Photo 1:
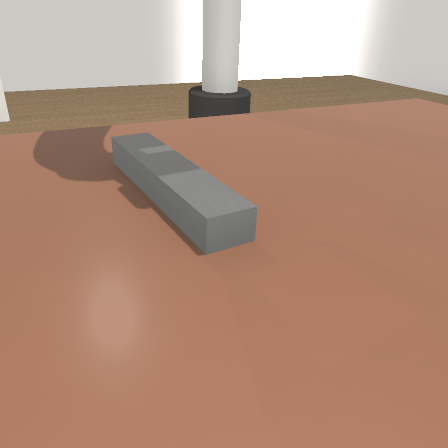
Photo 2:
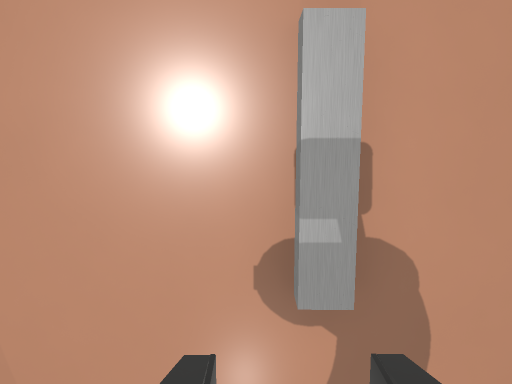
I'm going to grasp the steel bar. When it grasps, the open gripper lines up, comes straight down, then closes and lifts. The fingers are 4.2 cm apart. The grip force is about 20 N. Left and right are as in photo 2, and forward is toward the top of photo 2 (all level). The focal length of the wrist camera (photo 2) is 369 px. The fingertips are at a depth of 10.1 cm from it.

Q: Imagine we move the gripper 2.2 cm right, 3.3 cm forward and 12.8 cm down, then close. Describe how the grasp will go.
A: A finger hits the steel bar on the way in.
